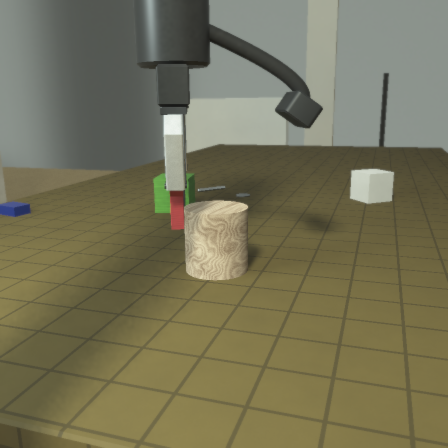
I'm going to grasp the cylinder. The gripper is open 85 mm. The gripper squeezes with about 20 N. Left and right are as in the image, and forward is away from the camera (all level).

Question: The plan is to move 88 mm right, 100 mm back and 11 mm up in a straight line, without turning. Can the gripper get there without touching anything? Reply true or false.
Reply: false
